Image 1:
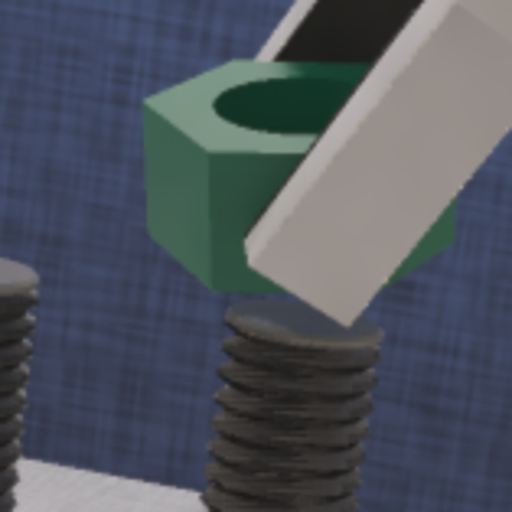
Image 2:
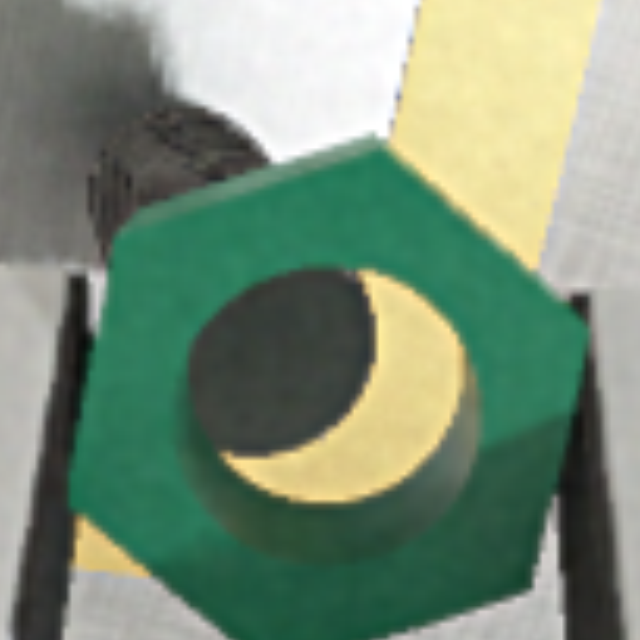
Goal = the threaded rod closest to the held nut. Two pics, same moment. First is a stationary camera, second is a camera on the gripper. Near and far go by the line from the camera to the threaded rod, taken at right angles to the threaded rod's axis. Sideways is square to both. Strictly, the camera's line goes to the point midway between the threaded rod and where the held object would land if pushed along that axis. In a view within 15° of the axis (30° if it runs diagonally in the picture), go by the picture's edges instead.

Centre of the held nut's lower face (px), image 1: (301, 240)
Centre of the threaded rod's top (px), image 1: (306, 317)
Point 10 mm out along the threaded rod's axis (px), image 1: (316, 250)
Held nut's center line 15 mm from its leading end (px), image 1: (301, 141)
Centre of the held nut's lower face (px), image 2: (325, 370)
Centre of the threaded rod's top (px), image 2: (262, 350)
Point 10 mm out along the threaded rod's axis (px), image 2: (281, 388)
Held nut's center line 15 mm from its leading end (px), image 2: (325, 405)
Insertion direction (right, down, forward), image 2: [-0.20, -0.17, 0.97]
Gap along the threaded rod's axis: 11 mm
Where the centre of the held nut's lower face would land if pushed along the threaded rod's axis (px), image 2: (302, 332)
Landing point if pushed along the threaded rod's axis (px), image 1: (291, 310)

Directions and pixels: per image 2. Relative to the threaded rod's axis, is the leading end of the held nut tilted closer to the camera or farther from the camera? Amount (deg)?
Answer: 14° farther

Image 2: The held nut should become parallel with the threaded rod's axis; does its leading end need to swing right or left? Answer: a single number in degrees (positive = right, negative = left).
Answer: -6

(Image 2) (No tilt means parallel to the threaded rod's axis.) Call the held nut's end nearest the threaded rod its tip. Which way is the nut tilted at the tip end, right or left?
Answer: Right

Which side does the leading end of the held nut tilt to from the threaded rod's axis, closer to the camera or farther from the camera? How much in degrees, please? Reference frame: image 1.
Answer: 14° farther

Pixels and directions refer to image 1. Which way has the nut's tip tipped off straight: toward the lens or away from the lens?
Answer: Away from the lens, by 14°.
